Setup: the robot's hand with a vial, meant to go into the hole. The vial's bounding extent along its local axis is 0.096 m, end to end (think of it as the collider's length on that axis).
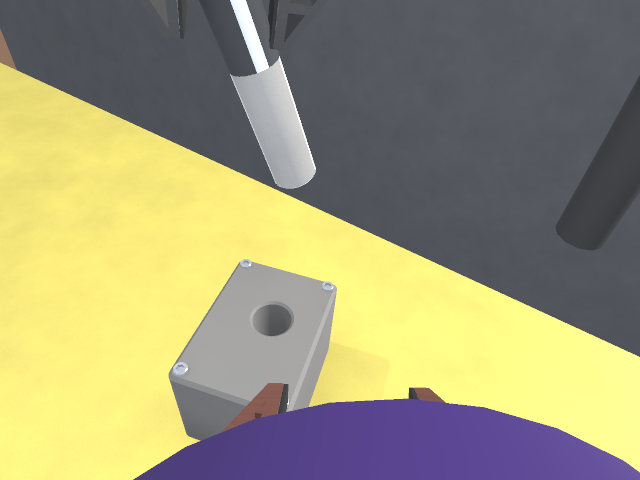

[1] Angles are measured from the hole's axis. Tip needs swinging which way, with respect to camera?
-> Toward the camera.
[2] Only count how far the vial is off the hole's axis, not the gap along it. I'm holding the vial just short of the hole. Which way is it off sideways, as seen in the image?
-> Right.
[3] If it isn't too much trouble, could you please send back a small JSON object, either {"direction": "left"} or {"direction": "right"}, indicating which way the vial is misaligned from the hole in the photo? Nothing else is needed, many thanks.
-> {"direction": "right"}
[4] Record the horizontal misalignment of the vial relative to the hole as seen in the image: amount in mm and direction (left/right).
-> 10 mm right
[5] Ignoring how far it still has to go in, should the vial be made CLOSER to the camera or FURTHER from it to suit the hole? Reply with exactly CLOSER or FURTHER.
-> CLOSER
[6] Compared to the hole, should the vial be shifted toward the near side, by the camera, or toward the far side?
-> Toward the near side, 2 mm.
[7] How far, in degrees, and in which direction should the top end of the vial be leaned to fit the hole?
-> 18° to the right
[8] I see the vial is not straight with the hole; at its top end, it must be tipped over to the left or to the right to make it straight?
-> It must be tipped to the right.
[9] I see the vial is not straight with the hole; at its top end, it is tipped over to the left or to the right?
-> It is tipped to the left.
